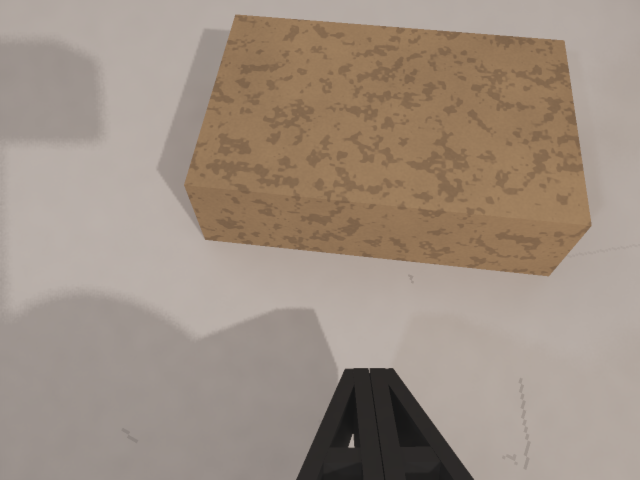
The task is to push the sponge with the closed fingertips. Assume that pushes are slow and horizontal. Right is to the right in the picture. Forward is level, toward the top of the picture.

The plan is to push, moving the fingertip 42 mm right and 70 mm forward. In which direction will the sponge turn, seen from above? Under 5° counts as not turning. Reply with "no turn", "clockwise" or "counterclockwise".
counterclockwise

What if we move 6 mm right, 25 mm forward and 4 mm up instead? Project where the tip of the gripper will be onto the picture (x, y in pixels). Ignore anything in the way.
(392, 279)

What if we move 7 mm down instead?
(365, 399)

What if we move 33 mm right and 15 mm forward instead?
(513, 326)

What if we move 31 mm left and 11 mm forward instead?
(225, 342)
